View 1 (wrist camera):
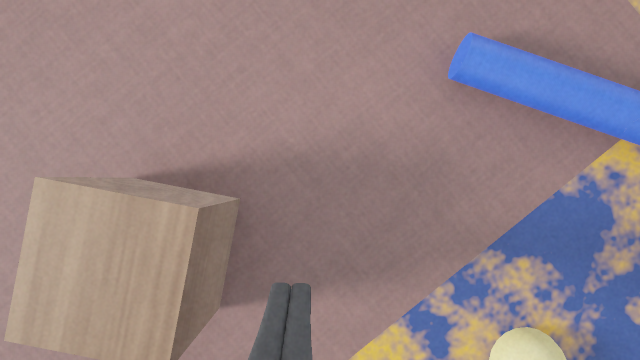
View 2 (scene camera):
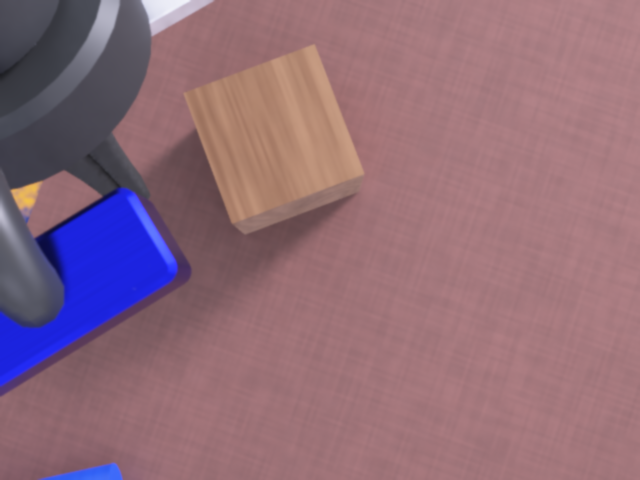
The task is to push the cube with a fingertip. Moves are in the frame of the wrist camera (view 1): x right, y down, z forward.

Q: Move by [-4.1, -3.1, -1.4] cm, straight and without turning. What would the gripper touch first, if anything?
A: The cube

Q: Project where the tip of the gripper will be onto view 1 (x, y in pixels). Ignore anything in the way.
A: [153, 209]
